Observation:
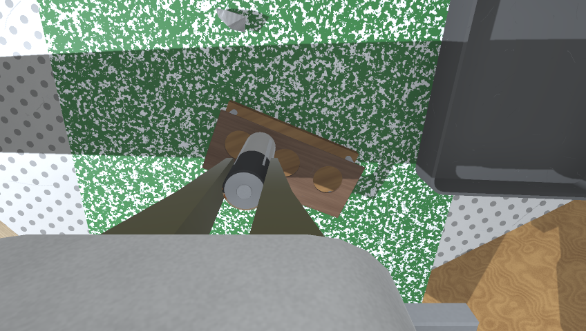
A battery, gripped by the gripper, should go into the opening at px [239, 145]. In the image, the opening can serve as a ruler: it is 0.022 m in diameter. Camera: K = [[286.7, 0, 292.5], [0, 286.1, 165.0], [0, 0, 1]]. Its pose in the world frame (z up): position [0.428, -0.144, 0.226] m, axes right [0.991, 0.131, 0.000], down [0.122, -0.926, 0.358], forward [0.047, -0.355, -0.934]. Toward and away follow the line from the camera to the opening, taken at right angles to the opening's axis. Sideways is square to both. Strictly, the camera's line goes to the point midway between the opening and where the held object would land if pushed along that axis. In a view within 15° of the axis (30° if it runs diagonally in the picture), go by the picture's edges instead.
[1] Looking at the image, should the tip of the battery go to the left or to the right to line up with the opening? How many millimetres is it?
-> 13 mm left
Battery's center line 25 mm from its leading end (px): (256, 158)
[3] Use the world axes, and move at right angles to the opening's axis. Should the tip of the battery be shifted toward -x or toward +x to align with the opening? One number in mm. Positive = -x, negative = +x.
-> +15
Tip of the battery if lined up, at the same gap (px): (238, 147)
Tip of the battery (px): (260, 146)
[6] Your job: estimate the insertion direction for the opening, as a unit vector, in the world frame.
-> [0.00, 0.00, -1.00]
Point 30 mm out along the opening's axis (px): (231, 160)
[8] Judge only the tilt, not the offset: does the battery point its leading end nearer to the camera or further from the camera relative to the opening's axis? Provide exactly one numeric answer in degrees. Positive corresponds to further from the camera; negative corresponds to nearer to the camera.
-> 0
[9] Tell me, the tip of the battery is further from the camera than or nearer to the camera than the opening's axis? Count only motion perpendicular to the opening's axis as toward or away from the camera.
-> Nearer
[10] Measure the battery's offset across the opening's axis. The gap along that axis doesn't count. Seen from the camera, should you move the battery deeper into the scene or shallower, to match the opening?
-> Deeper
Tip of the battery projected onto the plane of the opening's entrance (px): (261, 144)
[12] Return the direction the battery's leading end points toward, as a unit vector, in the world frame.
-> [0.00, 0.00, -1.00]
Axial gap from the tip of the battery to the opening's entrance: 5 mm
